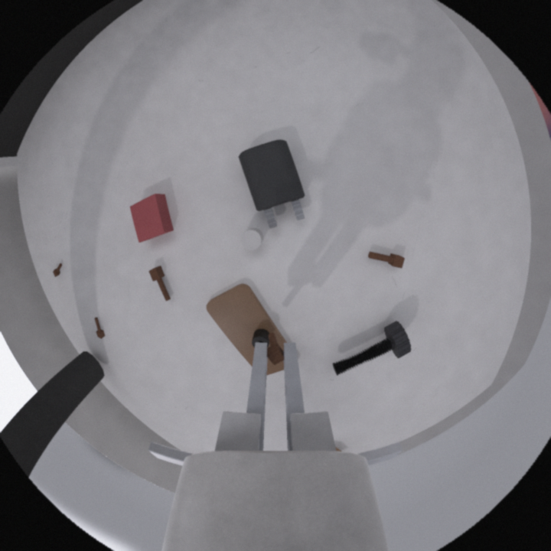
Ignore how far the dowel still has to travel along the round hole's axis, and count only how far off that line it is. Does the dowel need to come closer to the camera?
No.
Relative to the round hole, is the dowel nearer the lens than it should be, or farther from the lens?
Nearer
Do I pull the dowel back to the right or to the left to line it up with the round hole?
left
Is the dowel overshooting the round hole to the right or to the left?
right
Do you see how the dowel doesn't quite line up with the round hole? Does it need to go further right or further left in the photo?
It needs to go further left.
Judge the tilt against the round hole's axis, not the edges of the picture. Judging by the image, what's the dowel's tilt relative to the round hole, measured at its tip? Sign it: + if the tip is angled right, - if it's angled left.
-7°
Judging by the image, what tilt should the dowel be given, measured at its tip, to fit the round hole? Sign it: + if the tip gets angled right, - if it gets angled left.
7°
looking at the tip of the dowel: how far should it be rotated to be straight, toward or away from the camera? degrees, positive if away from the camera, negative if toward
-10°
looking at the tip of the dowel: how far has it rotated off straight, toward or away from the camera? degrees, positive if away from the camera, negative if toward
+10°
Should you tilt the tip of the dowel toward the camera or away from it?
toward
